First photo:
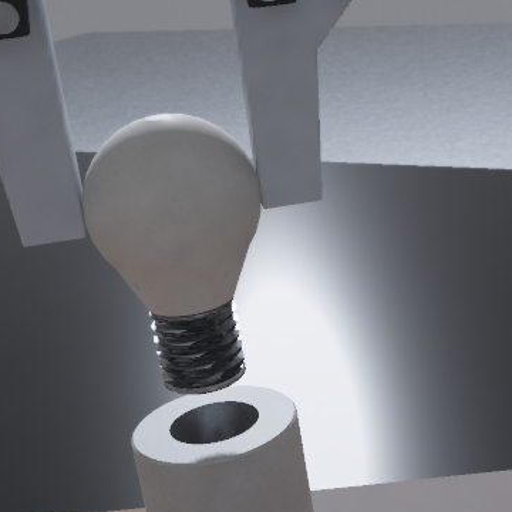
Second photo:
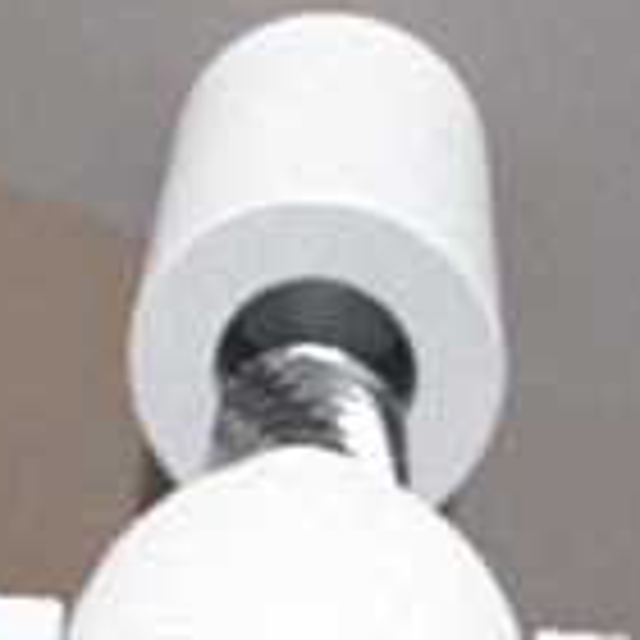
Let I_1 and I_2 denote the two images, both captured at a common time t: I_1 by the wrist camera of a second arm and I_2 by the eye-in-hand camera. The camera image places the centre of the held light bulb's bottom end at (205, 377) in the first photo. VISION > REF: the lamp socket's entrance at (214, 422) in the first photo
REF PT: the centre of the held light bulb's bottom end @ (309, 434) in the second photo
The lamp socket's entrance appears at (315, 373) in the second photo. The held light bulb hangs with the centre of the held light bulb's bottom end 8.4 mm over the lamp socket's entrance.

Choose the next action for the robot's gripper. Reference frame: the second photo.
It's lined up and straight, so push it straight in.

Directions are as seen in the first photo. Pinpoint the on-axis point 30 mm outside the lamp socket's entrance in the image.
(182, 254)

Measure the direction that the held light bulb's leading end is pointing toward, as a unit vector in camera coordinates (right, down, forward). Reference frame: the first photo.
[0.10, 0.94, 0.33]

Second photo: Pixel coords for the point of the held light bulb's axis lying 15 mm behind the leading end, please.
(302, 559)

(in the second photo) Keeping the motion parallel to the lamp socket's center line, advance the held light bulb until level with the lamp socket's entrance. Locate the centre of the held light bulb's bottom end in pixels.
(314, 374)

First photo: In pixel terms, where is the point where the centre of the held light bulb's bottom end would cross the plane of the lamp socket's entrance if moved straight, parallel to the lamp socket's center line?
(214, 422)
